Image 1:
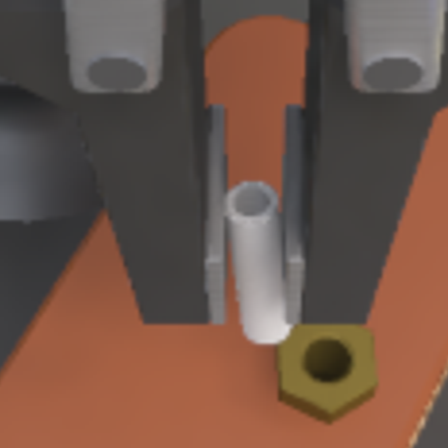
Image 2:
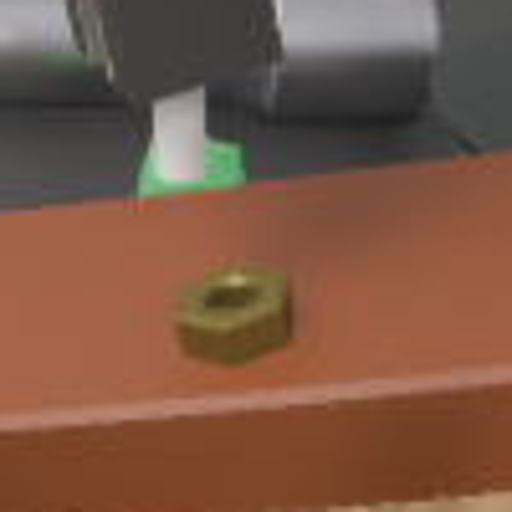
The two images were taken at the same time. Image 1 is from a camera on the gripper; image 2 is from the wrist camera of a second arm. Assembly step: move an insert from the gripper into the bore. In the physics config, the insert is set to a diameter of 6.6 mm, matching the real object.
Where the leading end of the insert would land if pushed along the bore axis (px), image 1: (266, 361)
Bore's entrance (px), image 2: (230, 293)

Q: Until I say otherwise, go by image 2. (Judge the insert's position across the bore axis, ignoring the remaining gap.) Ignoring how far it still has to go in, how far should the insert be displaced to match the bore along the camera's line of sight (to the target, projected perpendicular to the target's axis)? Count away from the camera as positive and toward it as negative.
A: -8 mm

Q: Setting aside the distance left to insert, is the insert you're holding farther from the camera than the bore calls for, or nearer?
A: Farther
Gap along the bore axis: 14 mm
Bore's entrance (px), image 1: (327, 358)
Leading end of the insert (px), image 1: (267, 323)

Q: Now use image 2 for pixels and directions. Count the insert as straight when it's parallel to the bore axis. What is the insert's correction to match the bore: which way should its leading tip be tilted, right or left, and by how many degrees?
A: Right, 9.0 degrees

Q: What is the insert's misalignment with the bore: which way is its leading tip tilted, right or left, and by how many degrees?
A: Left, 9.0 degrees
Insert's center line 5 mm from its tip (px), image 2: (180, 137)
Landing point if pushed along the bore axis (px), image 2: (204, 266)
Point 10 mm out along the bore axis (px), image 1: (331, 332)

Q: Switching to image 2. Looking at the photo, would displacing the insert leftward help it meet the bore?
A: No
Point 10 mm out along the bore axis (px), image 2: (215, 226)
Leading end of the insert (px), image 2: (182, 174)

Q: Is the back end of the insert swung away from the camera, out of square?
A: Yes
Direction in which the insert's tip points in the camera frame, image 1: [0.08, 0.56, 0.82]
